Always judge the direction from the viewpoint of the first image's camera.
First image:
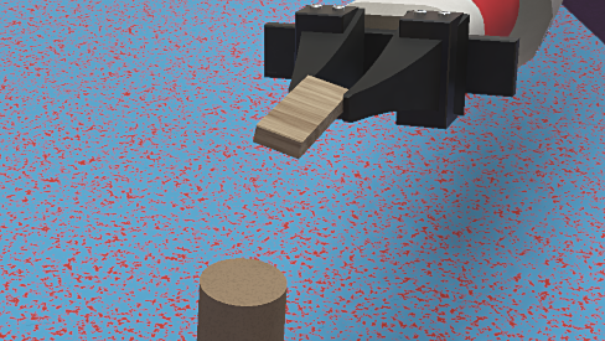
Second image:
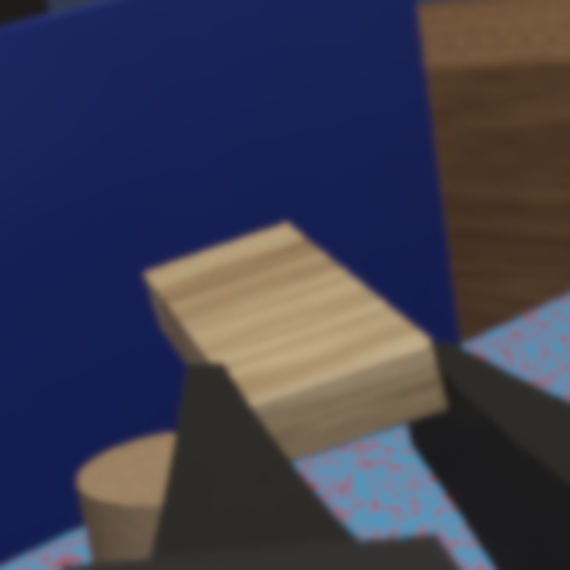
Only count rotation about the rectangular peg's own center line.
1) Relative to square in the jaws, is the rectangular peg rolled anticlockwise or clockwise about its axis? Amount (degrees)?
15.2 deg clockwise
